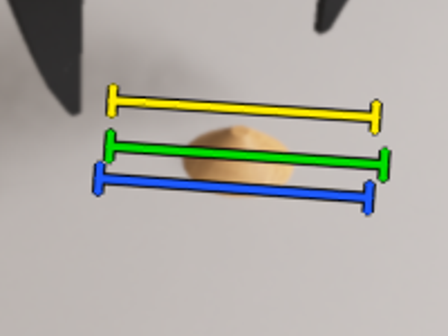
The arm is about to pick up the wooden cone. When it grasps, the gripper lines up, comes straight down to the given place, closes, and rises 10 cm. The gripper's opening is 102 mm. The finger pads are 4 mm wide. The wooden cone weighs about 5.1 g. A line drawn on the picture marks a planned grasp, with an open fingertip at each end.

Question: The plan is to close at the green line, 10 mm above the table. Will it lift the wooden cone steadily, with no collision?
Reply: No
